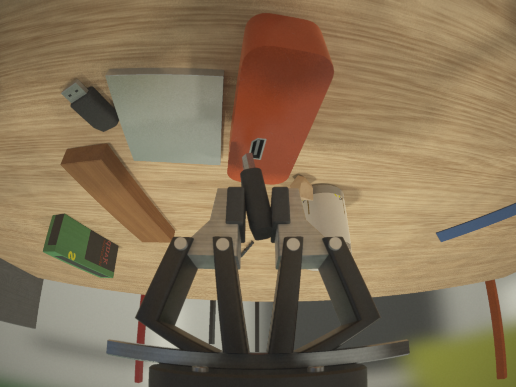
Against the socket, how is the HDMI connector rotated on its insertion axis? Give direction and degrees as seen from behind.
Anticlockwise 9°

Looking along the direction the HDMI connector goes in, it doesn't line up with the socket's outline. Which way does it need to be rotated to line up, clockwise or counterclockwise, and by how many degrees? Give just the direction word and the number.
clockwise 9

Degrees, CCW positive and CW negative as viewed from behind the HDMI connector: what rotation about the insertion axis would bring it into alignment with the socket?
-9°

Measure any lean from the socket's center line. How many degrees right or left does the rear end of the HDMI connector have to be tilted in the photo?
11° left.

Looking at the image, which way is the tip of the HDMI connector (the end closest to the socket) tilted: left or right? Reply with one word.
left

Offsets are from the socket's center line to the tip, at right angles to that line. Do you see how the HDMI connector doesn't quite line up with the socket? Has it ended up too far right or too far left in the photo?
It's ended up too far left.
